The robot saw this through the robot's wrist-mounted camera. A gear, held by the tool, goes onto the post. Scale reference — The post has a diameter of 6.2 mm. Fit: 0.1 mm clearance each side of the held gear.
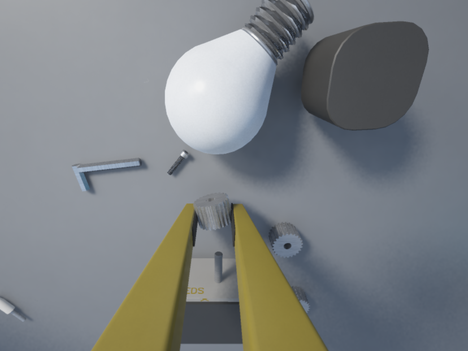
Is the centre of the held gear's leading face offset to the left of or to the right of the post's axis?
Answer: left

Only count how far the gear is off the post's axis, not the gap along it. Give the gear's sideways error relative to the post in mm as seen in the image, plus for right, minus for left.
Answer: -1.8 mm

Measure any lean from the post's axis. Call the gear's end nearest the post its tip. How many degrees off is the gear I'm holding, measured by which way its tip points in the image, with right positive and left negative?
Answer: 14°

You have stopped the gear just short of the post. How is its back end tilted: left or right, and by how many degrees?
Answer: Left, 14°

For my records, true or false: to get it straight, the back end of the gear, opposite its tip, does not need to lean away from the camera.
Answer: True

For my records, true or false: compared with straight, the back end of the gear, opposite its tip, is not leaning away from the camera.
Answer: False

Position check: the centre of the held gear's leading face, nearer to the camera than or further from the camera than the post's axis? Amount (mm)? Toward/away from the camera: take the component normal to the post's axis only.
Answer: further, 1.4 mm

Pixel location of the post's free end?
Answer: (218, 253)

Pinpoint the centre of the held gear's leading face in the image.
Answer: (216, 221)

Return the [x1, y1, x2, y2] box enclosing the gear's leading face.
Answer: [201, 214, 231, 229]

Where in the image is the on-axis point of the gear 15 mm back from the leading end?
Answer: (211, 202)

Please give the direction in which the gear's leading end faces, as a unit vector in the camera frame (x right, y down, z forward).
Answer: [0.23, 0.90, 0.38]

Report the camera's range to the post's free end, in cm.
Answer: 19.5 cm

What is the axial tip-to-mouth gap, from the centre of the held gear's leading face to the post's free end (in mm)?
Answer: 28.4 mm

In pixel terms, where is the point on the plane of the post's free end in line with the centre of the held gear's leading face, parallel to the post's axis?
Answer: (216, 252)

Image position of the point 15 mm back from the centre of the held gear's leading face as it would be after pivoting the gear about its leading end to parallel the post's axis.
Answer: (216, 203)
